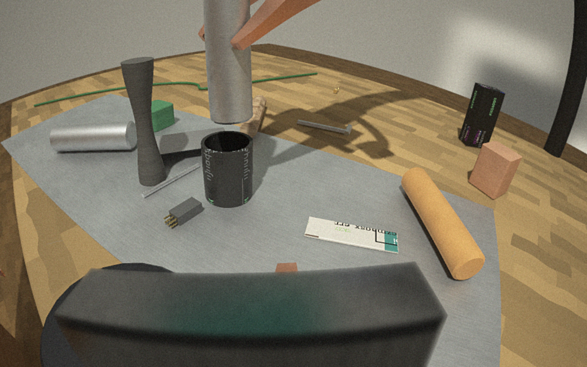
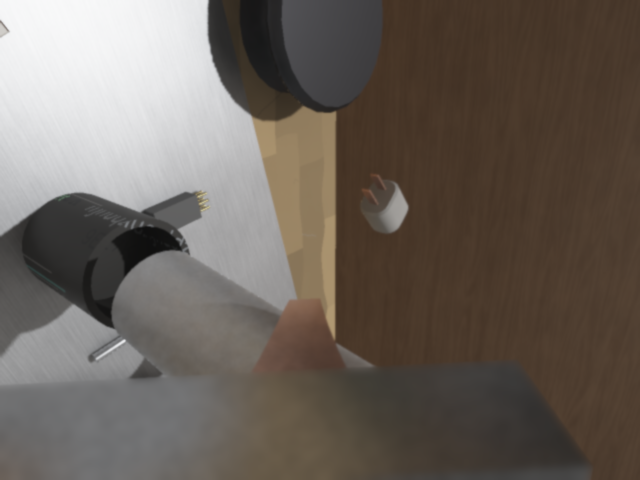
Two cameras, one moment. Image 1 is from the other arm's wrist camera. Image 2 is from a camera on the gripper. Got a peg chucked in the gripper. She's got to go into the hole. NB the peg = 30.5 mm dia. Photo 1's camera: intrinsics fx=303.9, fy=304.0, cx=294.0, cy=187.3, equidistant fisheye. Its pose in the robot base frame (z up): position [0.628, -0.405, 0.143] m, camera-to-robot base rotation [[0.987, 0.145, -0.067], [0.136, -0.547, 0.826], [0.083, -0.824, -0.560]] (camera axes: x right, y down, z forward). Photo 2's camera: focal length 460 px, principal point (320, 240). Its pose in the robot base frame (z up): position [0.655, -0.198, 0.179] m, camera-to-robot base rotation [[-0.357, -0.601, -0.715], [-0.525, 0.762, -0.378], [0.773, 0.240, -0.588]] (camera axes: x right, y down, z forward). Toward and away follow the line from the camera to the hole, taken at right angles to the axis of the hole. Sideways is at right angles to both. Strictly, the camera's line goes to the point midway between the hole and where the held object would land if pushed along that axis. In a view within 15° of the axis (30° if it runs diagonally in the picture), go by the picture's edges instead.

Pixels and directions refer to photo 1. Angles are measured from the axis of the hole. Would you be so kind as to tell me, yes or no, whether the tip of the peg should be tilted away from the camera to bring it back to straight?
Yes
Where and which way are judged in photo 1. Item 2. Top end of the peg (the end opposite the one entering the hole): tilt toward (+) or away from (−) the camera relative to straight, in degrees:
-6°
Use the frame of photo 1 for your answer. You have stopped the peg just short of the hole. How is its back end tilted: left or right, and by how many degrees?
Left, 3°
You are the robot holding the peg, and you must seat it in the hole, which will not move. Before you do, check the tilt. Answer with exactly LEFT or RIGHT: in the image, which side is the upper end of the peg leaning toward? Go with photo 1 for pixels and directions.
LEFT
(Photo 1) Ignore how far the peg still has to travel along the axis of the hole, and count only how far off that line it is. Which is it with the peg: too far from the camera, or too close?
Too far from the camera, 2.6 mm.
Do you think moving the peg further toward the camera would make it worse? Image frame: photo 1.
No
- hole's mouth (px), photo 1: (226, 141)
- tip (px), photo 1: (231, 119)
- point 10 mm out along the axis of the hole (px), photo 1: (226, 128)
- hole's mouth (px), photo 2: (141, 275)
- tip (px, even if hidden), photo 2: (157, 295)
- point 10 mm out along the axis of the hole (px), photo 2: (158, 284)
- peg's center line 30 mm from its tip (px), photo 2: (220, 341)
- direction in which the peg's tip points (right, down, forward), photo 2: [-0.76, -0.35, 0.55]
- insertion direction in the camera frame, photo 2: [-0.77, -0.24, 0.59]
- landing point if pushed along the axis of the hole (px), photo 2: (128, 279)
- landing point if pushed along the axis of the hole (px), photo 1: (232, 139)
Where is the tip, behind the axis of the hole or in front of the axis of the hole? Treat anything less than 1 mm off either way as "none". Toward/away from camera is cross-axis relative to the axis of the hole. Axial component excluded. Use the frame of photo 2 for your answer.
in front
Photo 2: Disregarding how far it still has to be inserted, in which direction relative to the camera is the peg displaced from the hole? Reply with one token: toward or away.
toward
